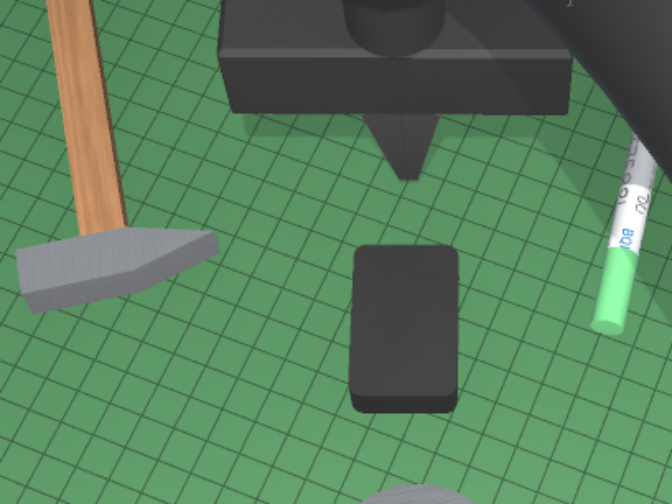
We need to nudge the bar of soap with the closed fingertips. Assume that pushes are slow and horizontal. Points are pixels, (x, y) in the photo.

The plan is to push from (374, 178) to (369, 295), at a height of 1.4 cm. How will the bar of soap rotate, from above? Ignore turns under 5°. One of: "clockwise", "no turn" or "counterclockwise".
counterclockwise
